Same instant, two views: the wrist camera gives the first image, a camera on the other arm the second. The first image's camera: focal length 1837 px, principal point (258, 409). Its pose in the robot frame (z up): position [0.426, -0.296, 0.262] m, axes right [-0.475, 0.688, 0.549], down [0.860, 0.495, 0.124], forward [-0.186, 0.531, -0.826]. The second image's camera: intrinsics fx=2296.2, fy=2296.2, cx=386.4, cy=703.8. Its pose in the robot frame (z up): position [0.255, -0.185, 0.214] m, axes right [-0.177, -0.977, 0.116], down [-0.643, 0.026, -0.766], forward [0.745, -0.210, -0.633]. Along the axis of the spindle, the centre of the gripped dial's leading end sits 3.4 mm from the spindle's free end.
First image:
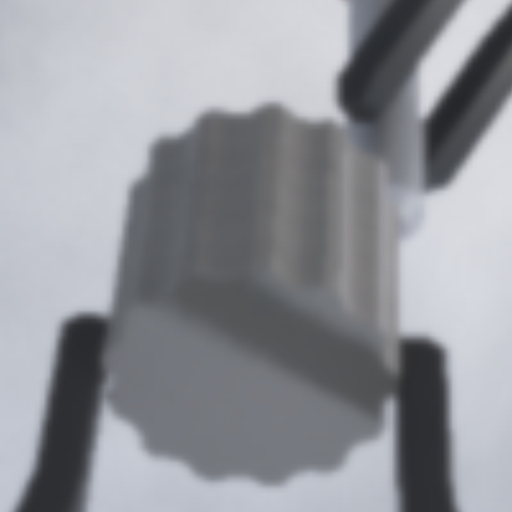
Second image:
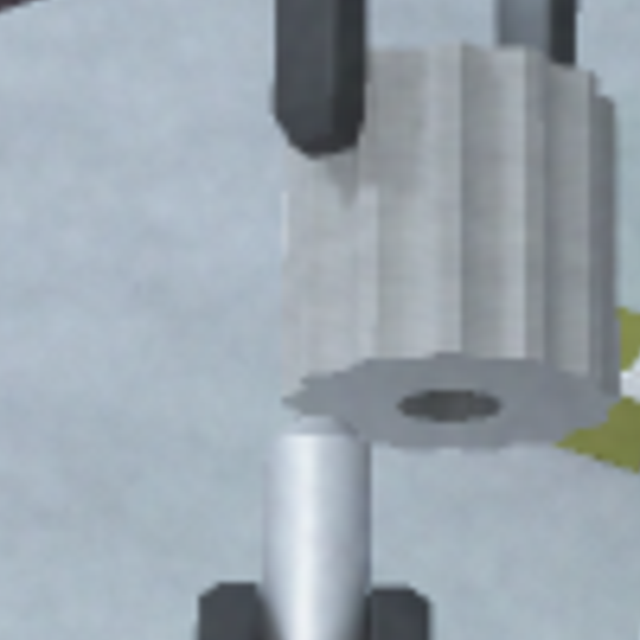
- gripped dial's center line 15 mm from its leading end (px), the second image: (450, 194)
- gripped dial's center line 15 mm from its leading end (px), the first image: (253, 333)
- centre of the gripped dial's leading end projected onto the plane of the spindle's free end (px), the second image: (449, 455)
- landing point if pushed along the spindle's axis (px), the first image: (264, 190)

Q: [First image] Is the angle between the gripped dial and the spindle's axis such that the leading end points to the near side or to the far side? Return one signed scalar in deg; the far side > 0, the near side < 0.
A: -0.8
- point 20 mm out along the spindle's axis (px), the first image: (386, 383)

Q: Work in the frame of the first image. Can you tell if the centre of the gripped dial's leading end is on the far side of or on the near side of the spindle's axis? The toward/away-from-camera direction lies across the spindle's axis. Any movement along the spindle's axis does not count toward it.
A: near side

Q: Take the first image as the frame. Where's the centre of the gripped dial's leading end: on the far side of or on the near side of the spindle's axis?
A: near side
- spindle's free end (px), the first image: (384, 226)
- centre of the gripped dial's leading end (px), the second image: (449, 406)
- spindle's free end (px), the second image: (318, 424)
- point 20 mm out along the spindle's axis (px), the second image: (325, 128)
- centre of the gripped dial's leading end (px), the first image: (262, 214)
